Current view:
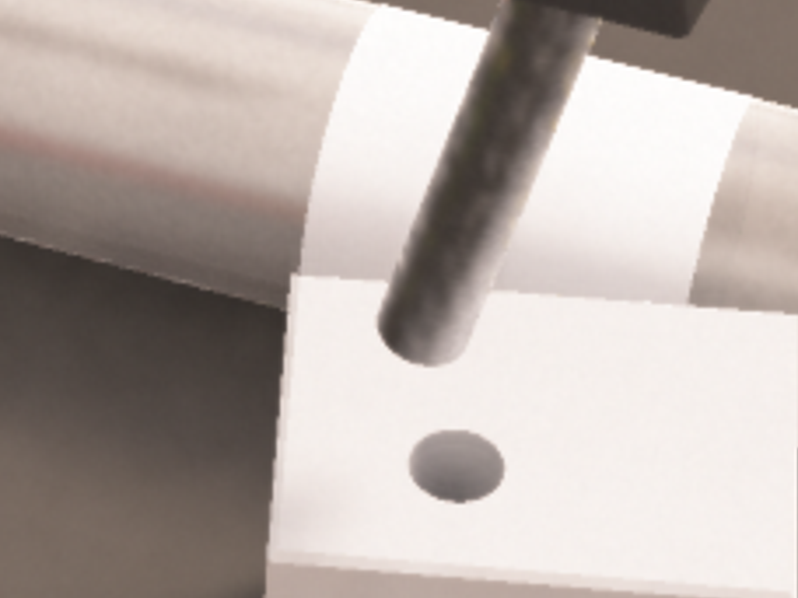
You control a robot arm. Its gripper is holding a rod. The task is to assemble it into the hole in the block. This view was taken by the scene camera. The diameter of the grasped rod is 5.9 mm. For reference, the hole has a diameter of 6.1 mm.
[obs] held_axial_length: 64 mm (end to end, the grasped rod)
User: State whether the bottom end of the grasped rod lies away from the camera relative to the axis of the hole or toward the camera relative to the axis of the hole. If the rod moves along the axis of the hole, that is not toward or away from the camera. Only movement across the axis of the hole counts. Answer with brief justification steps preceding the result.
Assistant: Leading end at [420, 333], hole at [456, 465]
Gap along the axis ≈ 11.2 mm
Pushed straight in, it lands at [411, 452]
Its miss has a component of 9.0 px away from the camera
Scale that way ≈ 11.95 px/mm
Offset = 9.0 / 11.95 = 0.8 mm
Answer: Away
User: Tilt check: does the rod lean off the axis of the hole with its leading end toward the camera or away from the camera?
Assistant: Away
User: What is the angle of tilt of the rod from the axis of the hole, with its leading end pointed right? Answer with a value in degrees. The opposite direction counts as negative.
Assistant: -11
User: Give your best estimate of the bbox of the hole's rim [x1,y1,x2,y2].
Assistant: [408, 429, 505, 502]
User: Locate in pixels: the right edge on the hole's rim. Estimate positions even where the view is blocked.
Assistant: [505, 470]
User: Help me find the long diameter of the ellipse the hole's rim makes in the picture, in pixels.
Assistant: 97 px
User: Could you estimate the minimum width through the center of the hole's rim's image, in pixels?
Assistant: 73 px
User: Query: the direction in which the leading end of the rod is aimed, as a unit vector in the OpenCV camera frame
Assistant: [-0.18, 0.67, 0.72]
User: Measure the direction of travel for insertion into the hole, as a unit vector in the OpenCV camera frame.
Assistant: [0.01, 0.74, 0.68]
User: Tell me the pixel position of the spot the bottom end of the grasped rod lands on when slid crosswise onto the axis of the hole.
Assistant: [466, 346]
